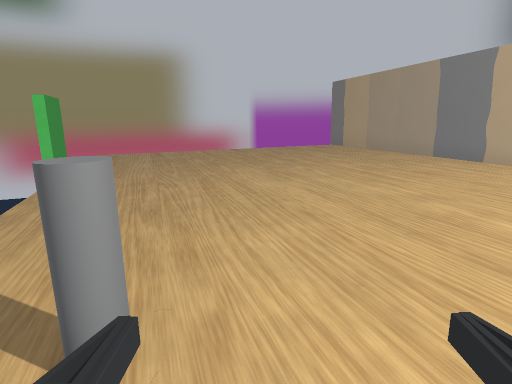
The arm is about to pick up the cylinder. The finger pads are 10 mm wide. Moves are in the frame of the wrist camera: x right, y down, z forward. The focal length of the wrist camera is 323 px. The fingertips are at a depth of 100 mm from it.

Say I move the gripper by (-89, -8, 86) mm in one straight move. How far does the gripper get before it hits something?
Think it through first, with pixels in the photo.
Path of the gripper's tip: (293, 328) to (121, 250)
Height above the table: 49 mm to 40 mm
After 45 mm, a finger hits the cylinder at (70, 279).
Answer: About 45 mm

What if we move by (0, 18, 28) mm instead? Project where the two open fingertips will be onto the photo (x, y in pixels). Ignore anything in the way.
(165, 344) and (405, 342)

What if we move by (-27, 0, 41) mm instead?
(111, 290) and (330, 287)

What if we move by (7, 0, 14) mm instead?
(172, 313) and (444, 310)
